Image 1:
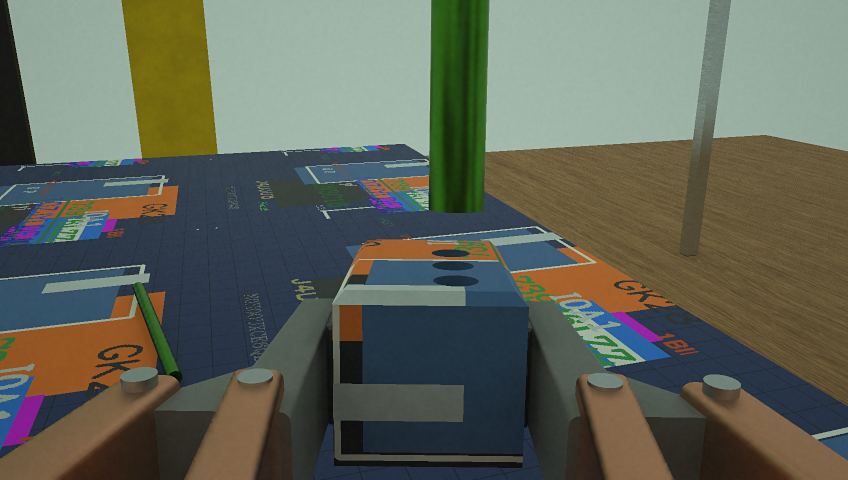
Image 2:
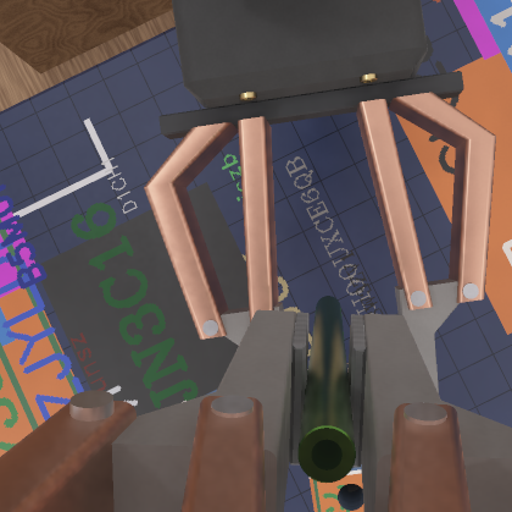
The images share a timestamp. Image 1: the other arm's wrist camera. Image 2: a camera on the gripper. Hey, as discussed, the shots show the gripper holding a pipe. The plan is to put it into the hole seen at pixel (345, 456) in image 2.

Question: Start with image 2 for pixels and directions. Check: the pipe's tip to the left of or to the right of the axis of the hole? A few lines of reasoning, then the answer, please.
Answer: Tip at [328, 308], hole at [345, 456]
Gap along the axis ≈ 16.7 mm
Pushed straight in, it lands at [328, 300]
Its miss has a component of 17.2 px left
Scale that way ≈ 3.57 px/mm
Offset = 17.2 / 3.57 = 4.8 mm
So: Left

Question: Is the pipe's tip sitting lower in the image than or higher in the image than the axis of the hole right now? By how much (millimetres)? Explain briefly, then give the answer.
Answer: Tip at [328, 308], hole at [345, 456]
Gap along the axis ≈ 16.7 mm
Pushed straight in, it lands at [328, 300]
Its miss has a component of 156.6 px toward the top of the picture
Scale that way ≈ 3.54 px/mm
Offset = 156.6 / 3.54 = 44.2 mm
So: Higher, 44.2 mm

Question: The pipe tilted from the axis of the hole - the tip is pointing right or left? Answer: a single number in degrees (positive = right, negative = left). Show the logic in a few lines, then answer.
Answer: Tip at [328, 308]
50 mm back along its center line: [328, 342]
If it were straight, that would be at [328, 342]
The difference has a component of 0.0 px left
At about 5.07 px/mm, that's 0.0 / 5.07 = 0.0 mm
Its back end leans asin(0.0 / 50) = 0° that way
So: 0
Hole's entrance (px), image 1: [453, 265]
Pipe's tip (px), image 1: [456, 209]
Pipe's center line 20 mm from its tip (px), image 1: [459, 31]
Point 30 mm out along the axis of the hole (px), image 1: [456, 101]
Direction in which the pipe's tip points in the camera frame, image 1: [-0.01, 0.98, 0.18]
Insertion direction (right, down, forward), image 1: [-0.01, 0.98, 0.18]
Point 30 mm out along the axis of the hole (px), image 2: [347, 495]
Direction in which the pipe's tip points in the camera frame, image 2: [0.02, -0.06, 1.00]
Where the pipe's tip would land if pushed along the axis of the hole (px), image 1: [453, 345]
